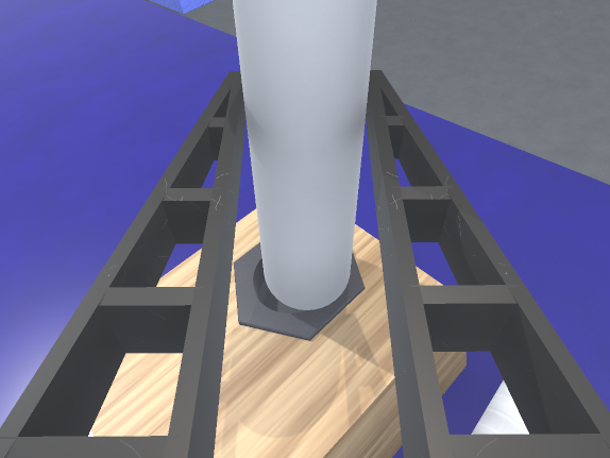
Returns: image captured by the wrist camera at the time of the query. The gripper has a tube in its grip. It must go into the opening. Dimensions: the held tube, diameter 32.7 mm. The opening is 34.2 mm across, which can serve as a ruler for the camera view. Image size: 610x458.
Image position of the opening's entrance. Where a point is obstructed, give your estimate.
(295, 273)

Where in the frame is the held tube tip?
(306, 266)

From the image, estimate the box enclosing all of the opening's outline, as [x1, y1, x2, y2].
[252, 238, 338, 313]

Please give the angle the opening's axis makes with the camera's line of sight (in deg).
40.0 deg

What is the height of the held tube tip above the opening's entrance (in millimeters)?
6.4 mm

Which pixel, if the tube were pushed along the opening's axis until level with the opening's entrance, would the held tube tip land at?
(309, 277)

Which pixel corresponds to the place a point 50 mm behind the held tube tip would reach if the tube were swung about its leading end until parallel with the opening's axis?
(281, 165)

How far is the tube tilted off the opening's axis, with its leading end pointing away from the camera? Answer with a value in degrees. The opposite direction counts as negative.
12.8

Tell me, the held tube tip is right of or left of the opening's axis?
Right

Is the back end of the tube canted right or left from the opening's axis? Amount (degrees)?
Right, 6.8 deg

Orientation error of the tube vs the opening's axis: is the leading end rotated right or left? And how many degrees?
Left, 6.8 deg

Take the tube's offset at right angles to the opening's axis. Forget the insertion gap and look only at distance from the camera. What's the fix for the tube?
Move it away from the camera.
